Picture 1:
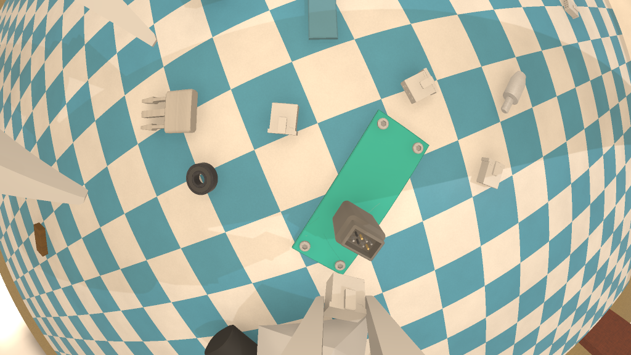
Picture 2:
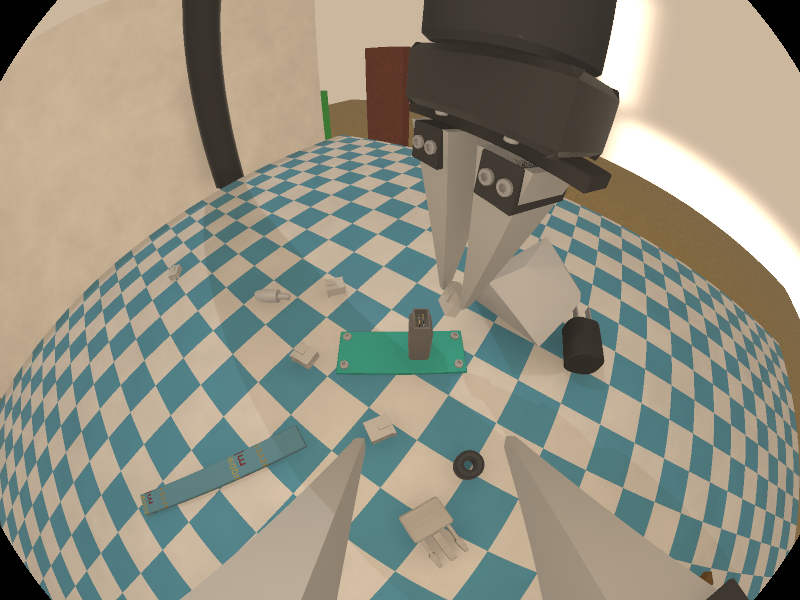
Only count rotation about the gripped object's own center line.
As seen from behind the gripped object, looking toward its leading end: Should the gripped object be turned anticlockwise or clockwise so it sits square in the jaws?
Anticlockwise

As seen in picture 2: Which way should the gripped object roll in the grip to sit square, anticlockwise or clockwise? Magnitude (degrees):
20° anticlockwise

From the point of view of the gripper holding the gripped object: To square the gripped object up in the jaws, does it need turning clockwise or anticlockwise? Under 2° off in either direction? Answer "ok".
Anticlockwise

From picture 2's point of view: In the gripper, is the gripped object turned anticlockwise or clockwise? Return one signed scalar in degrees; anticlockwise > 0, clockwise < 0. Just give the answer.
-20
